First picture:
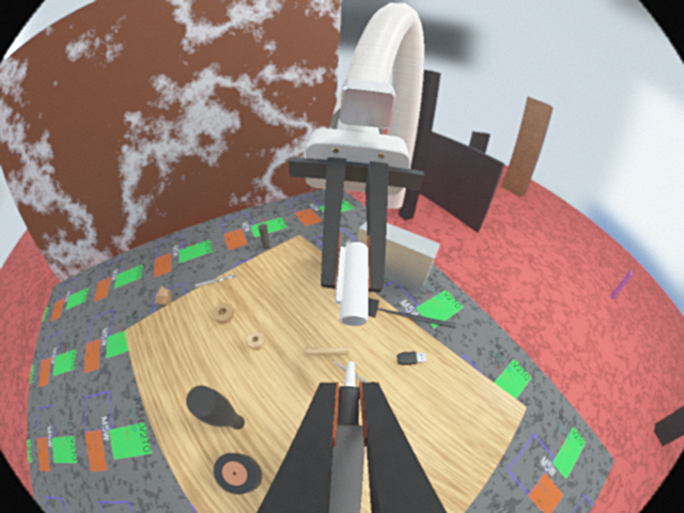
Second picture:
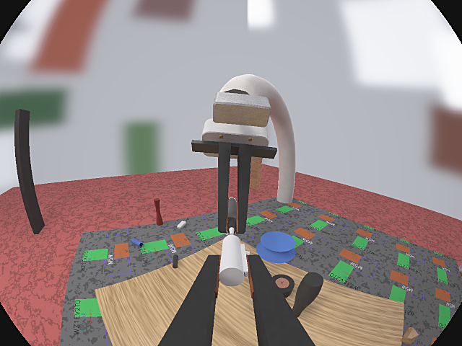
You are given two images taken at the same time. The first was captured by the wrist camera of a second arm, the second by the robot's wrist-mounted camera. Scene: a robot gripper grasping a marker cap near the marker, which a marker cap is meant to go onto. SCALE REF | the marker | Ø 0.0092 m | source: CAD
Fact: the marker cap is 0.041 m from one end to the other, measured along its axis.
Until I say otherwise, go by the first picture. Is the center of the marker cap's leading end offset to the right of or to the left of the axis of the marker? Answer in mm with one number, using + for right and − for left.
0.2
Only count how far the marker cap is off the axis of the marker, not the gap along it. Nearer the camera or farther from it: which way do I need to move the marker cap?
Farther from it.
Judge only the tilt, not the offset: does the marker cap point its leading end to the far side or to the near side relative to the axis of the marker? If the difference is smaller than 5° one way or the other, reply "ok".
ok
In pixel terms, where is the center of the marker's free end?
(350, 362)
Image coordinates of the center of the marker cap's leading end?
(353, 321)
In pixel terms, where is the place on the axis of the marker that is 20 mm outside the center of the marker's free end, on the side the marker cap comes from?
(352, 319)
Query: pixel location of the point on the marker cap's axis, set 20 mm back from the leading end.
(354, 283)
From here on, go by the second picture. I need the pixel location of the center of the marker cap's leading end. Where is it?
(231, 242)
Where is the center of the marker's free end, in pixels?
(231, 234)
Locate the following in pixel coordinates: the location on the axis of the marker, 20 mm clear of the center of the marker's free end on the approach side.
(231, 245)
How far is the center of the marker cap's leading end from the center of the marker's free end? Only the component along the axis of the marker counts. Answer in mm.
18.4 mm
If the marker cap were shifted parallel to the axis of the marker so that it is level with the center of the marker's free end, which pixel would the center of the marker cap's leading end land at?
(231, 232)
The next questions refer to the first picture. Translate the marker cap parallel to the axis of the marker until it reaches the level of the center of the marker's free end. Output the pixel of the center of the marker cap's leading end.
(351, 361)
